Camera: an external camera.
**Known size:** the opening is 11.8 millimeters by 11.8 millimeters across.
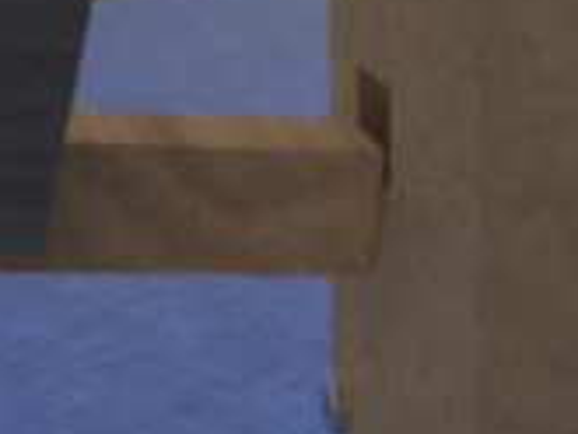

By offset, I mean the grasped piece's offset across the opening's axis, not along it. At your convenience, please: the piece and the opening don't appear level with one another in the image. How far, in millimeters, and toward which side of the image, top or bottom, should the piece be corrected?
Toward the top, 5 mm
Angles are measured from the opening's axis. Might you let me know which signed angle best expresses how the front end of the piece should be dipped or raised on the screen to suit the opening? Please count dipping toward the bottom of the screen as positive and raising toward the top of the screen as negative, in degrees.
-5°
